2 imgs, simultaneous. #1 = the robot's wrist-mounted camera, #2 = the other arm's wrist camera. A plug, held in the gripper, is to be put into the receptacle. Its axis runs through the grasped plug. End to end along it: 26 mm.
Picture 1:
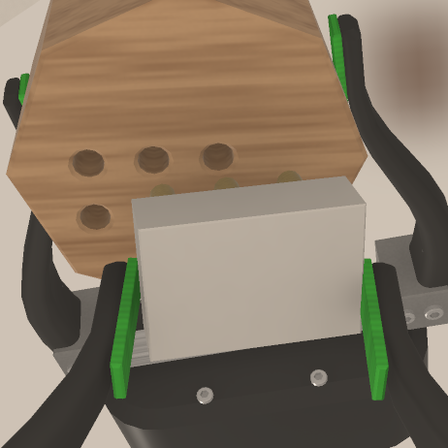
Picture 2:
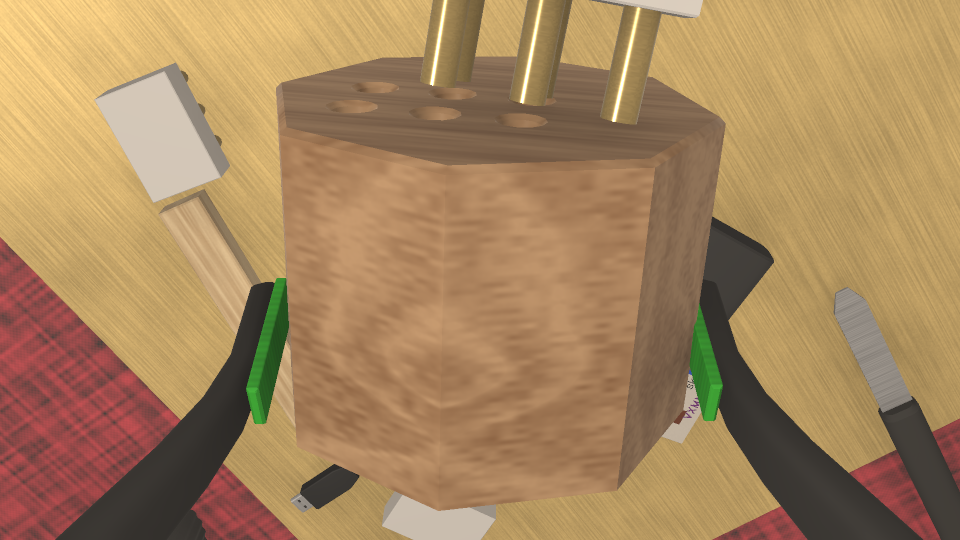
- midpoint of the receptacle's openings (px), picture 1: x=155, y=189
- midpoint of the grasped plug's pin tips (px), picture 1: x=227, y=217
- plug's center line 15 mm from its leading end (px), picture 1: x=242, y=253
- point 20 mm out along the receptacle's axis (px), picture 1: x=156, y=253
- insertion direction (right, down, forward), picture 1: [-0.07, -0.61, 0.79]
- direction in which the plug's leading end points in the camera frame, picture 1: [-0.19, -0.47, 0.86]
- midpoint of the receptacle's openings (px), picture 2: x=444, y=102
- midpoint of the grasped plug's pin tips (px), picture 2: x=531, y=98
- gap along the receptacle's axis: 2.9 mm
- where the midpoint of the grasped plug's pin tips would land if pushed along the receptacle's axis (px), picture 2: x=530, y=119
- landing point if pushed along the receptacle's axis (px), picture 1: x=226, y=209
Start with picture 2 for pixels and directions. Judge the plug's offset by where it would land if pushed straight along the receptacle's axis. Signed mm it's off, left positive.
-12.2 mm
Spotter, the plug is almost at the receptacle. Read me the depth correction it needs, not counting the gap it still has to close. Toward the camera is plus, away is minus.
-7.3 mm
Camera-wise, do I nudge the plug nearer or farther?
farther
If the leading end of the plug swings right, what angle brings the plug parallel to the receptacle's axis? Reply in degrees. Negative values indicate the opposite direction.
8.0
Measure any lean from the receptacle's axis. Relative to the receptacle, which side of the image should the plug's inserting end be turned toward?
Right
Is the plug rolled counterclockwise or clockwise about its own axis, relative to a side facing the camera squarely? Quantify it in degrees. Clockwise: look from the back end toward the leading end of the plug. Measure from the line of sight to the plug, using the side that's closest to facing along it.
5.0 deg clockwise
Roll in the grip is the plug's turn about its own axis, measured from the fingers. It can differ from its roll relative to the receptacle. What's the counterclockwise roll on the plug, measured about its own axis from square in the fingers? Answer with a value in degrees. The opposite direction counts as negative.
1.6
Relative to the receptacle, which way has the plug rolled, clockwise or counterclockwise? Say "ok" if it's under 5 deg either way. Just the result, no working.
ok
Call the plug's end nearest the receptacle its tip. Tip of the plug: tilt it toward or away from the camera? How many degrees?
Away, 7.7°
